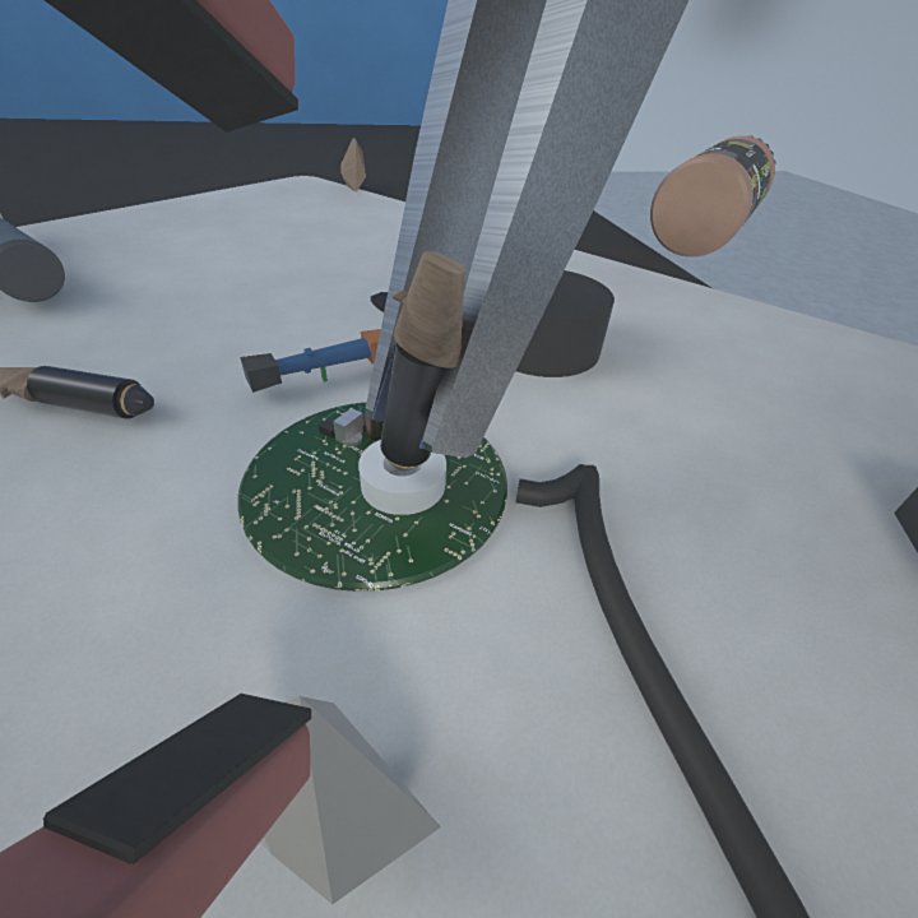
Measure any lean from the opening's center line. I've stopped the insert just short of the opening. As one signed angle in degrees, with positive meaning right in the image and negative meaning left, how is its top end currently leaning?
9°
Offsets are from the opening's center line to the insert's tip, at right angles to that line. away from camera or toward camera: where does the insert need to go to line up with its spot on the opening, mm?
away from camera, 4.9 mm
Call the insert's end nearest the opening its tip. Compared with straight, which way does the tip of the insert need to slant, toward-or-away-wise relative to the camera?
Toward the camera
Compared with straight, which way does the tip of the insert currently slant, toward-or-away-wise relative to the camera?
Away from the camera
